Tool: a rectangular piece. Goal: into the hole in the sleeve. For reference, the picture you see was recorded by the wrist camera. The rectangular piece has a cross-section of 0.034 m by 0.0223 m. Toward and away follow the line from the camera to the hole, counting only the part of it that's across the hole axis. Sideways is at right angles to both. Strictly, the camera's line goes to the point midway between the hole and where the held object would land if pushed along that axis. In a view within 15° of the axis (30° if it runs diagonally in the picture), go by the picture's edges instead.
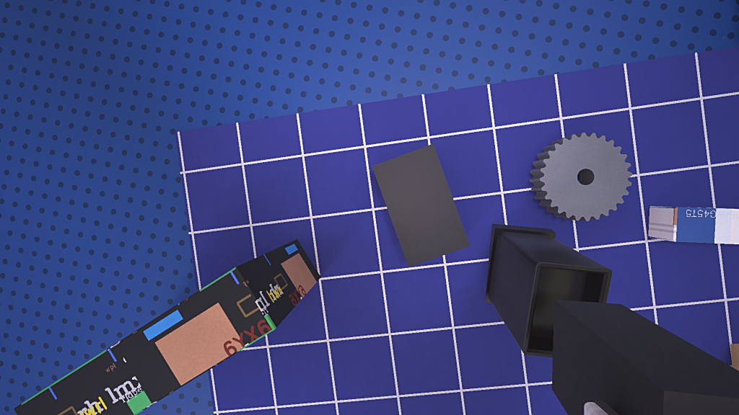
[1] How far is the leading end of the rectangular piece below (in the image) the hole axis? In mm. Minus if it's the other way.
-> +4.1
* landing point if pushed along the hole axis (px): [563, 324]
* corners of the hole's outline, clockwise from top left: [542, 268], [605, 274], [589, 356], [529, 350]
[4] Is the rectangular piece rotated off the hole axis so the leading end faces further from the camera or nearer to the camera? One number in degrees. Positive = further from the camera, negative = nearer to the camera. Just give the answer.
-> +9
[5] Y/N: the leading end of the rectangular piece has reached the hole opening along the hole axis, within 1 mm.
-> no
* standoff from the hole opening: 15.9 mm
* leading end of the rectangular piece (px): [585, 347]
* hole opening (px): [566, 313]
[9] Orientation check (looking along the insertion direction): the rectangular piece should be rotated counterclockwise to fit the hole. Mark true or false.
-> False
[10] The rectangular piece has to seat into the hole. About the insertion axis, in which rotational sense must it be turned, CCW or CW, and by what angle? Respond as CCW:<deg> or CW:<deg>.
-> CW:4
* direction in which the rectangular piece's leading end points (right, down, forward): [0.17, -0.02, 0.99]
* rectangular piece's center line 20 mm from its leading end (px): [616, 377]
